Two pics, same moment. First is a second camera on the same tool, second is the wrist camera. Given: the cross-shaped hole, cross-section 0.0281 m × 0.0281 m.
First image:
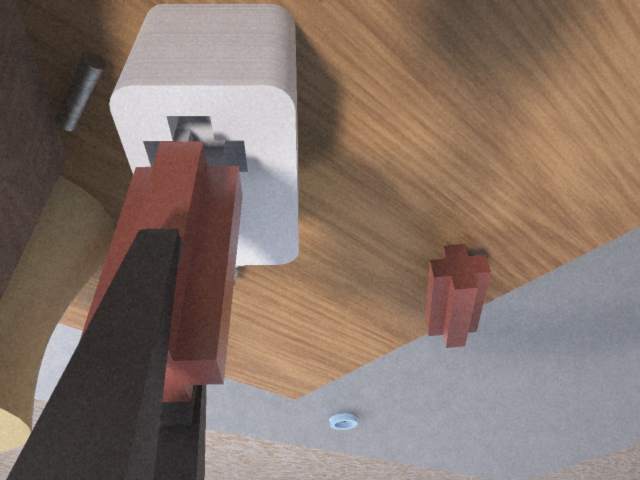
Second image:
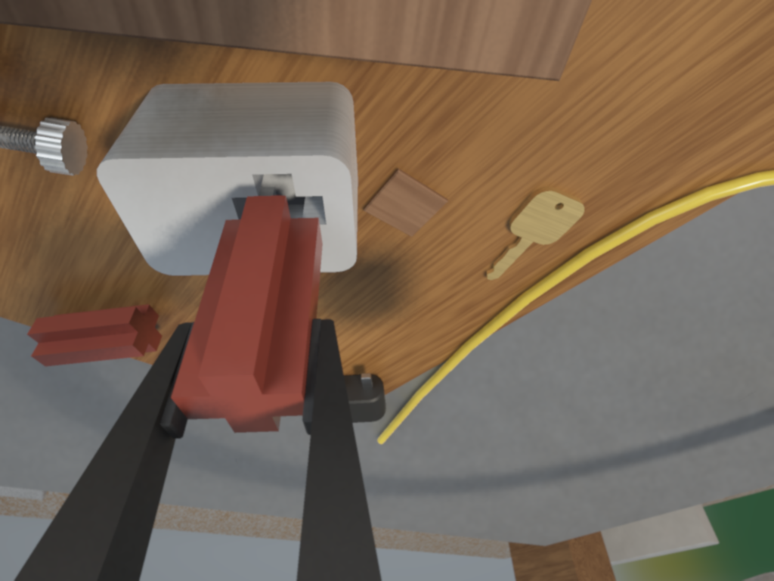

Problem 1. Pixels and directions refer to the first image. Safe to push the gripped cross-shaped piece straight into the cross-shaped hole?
Yes. It's lined up and straight, so slide it straight in.

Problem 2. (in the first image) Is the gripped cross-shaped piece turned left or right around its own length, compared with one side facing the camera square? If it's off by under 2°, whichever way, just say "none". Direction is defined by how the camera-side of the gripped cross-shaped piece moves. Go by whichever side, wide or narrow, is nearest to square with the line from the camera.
Left
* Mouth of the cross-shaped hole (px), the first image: (197, 157)
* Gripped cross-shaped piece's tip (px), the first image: (190, 181)
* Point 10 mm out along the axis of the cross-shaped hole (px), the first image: (192, 180)
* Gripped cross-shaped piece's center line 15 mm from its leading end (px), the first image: (182, 221)
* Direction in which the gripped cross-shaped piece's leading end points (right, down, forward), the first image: [-0.03, -0.75, 0.66]
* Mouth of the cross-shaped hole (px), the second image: (280, 211)
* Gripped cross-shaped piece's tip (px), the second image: (275, 232)
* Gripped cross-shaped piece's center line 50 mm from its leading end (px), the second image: (248, 379)
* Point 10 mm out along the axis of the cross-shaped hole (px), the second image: (276, 232)
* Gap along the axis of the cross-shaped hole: 10.3 mm
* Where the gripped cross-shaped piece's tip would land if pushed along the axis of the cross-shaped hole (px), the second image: (280, 210)
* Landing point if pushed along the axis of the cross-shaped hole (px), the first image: (195, 157)

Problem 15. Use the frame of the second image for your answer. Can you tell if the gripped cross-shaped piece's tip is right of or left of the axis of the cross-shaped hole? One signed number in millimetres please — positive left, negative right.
0.2

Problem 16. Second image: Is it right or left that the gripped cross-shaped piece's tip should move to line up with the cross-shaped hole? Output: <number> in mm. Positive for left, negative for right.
-0.2
